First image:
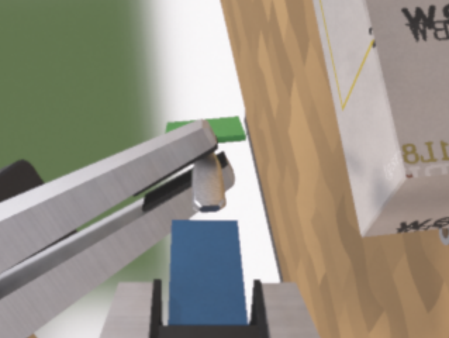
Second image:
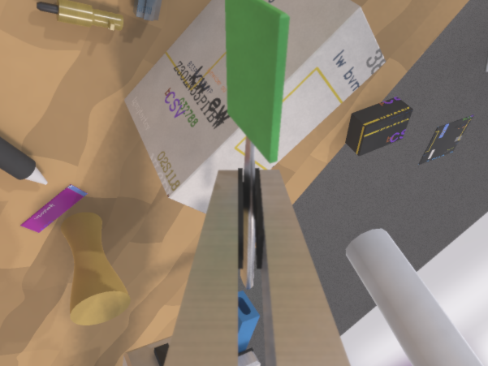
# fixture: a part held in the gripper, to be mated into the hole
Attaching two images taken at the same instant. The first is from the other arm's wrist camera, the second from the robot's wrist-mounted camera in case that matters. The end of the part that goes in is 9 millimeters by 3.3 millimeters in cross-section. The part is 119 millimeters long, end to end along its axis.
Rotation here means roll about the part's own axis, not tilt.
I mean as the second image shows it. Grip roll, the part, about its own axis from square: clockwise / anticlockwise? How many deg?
anticlockwise, 24°

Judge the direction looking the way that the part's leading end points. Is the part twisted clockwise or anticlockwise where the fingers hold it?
anticlockwise
